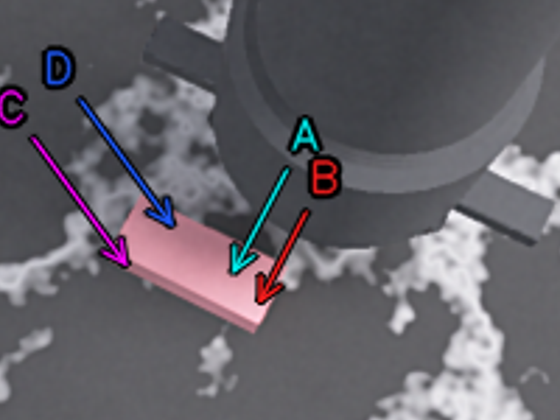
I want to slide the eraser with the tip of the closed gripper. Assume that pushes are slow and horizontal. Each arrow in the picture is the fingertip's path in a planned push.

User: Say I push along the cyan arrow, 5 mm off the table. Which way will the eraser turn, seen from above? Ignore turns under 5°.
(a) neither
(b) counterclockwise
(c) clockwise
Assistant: c
